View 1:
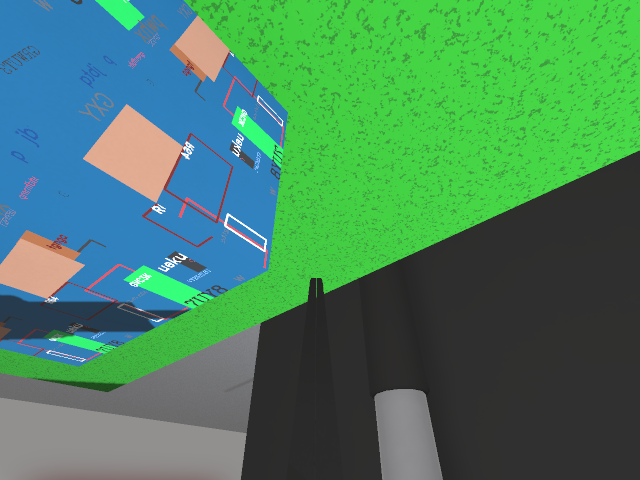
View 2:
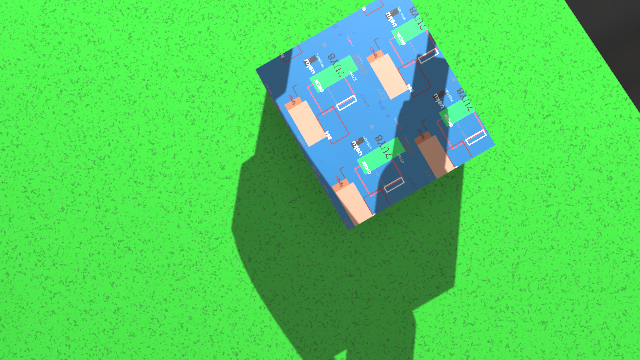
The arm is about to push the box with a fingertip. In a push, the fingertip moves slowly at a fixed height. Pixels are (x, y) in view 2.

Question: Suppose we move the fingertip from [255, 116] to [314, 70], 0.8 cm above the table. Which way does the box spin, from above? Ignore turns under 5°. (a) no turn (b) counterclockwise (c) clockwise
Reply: c
